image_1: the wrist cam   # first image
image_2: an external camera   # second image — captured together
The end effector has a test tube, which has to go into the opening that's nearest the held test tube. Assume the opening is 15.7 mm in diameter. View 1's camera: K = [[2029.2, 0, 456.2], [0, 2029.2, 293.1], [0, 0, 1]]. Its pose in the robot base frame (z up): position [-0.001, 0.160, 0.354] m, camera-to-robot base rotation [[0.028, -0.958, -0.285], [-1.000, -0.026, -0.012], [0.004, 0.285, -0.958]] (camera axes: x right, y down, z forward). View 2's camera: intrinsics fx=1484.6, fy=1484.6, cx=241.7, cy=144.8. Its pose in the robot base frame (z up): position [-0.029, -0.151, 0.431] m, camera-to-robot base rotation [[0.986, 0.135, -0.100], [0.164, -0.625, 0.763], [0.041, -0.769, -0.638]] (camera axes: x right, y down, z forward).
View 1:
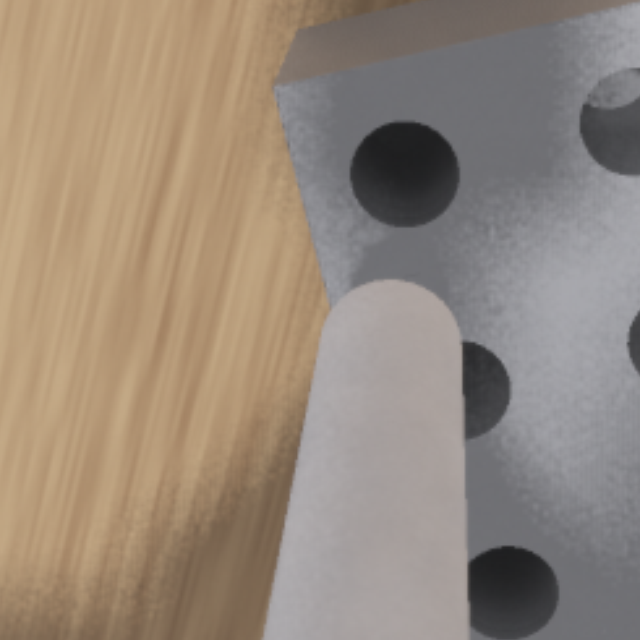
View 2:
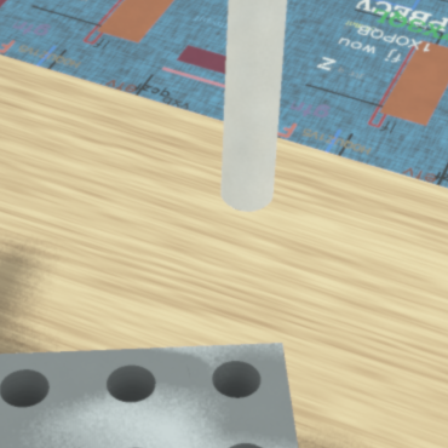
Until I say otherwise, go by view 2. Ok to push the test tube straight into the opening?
Yes. It's lined up and straight, so slide it straight in.

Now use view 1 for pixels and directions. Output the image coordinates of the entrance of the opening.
(404, 174)

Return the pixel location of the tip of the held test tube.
(391, 344)

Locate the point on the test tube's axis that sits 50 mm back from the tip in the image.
(375, 533)

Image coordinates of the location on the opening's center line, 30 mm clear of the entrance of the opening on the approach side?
(400, 228)

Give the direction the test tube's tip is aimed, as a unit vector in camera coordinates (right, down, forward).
[-0.01, -0.29, 0.96]

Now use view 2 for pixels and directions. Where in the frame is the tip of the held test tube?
(246, 195)

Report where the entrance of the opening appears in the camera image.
(236, 379)

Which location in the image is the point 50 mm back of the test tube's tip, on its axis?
(254, 54)

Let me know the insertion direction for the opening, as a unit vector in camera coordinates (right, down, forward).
[-0.04, 0.77, 0.64]

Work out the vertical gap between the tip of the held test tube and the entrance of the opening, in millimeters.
79 mm

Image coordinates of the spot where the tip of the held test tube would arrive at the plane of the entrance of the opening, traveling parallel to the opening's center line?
(236, 379)

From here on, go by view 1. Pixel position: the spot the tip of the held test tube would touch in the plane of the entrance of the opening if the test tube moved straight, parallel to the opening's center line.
(405, 175)

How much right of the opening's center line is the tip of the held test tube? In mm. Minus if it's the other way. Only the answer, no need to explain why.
0
